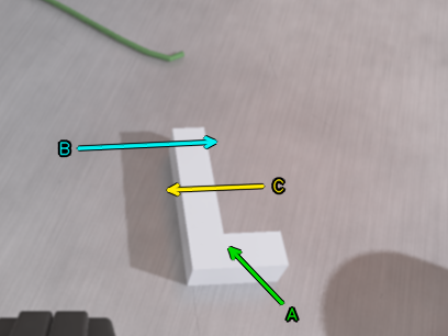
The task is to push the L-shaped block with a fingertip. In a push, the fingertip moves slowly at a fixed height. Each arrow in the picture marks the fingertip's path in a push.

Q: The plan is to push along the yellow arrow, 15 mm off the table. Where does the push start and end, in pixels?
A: From (262, 186) to (169, 190)

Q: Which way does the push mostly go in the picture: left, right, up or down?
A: left

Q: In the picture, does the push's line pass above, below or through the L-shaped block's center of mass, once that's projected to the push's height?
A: Above it

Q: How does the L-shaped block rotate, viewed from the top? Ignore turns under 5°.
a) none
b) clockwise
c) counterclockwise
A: c
